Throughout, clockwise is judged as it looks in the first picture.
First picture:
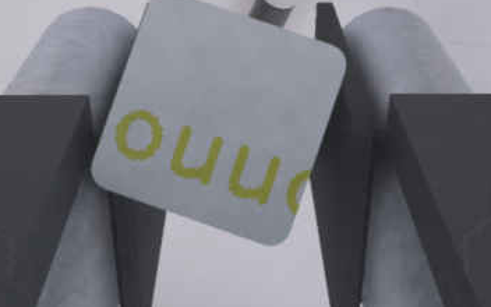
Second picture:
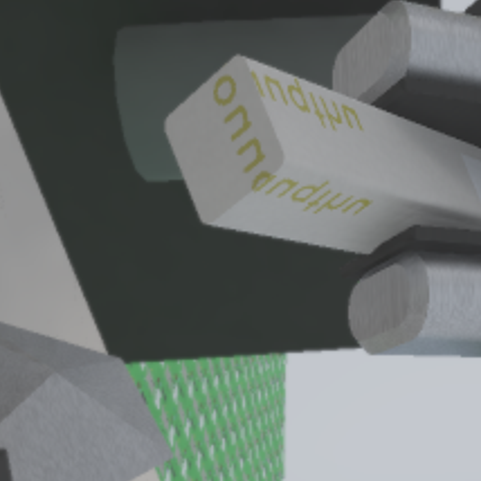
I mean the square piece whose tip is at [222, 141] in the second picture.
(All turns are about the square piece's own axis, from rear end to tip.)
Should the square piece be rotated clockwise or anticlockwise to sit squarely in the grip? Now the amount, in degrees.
Anticlockwise, 19.2°
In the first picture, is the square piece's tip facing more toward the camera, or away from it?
Away
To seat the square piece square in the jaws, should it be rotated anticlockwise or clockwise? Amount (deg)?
Anticlockwise, 19.2°
